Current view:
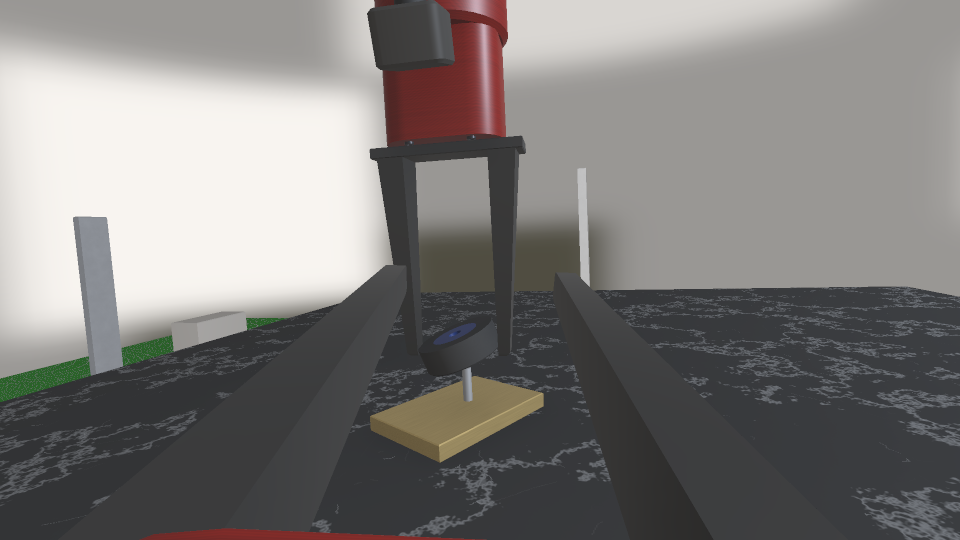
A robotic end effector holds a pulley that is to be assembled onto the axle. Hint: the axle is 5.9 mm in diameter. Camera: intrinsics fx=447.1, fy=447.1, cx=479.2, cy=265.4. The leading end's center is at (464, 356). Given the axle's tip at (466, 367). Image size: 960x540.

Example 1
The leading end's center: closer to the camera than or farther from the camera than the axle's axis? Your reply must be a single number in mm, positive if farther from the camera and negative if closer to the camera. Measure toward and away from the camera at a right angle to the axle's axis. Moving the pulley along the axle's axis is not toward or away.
-20.1
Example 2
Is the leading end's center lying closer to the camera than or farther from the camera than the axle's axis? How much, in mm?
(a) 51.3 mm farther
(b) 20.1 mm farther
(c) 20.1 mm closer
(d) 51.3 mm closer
c
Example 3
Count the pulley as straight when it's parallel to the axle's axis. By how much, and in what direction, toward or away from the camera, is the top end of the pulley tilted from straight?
1.7° toward the camera
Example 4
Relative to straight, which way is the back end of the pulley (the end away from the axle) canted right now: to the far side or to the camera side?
Camera side
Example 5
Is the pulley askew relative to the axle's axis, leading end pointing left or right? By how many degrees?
20.2° right
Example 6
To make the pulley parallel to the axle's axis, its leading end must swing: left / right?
Left
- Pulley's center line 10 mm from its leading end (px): (458, 341)
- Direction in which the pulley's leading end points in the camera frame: [0.39, 0.91, 0.11]
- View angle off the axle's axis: 73.1°
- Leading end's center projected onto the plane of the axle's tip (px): (465, 377)
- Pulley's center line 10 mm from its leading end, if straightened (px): (464, 339)
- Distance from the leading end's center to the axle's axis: 20.1 mm
